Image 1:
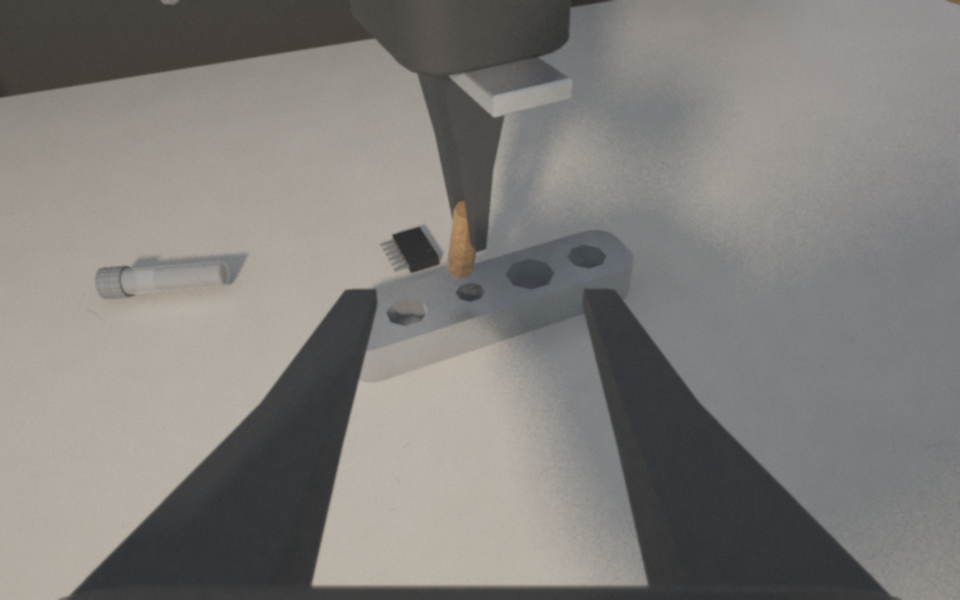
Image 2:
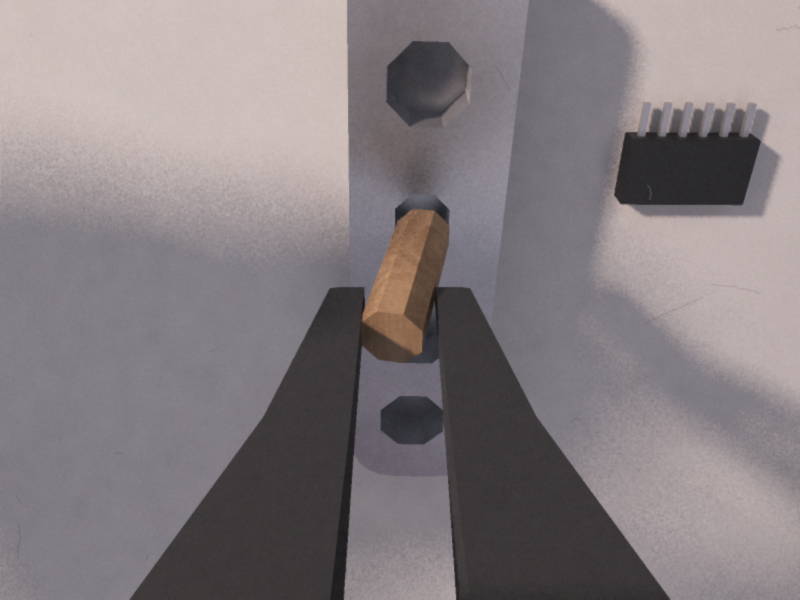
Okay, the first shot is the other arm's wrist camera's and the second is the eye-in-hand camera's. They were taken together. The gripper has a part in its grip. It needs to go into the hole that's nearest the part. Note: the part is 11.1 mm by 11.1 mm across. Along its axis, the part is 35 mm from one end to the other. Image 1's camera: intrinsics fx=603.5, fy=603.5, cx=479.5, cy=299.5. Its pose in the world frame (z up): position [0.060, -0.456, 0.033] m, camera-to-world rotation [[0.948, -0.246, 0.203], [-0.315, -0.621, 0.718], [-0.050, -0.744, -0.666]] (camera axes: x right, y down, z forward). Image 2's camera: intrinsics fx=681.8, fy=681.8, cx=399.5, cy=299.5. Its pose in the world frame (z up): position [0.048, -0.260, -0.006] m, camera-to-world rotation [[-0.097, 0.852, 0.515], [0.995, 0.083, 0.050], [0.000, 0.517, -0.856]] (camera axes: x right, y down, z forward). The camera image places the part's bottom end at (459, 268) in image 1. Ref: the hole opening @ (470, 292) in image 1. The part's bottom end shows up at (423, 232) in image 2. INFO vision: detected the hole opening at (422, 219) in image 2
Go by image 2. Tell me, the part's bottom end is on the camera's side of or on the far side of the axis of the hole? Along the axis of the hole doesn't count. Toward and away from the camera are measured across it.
camera's side
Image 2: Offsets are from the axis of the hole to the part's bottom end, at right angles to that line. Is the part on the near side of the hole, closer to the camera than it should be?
Yes
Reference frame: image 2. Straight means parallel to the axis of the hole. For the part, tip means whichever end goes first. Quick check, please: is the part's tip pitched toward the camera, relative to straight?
Yes
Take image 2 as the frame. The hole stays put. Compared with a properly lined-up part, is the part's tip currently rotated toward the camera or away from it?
The tip is rotated 5.7° toward the camera.
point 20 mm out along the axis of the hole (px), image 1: (467, 258)
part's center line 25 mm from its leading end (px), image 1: (466, 227)
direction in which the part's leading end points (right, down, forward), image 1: [-0.13, 0.65, 0.75]
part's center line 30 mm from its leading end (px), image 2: (396, 320)
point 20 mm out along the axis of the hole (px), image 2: (424, 259)
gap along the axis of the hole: 15.7 mm
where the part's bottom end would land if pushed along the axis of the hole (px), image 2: (421, 203)
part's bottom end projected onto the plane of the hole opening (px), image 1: (462, 295)
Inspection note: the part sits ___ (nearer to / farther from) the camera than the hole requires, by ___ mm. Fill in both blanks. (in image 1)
Nearer to, 1.6 mm
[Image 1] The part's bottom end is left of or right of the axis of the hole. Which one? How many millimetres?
left, 3.8 mm
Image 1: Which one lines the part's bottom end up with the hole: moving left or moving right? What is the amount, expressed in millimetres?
right, 3.8 mm
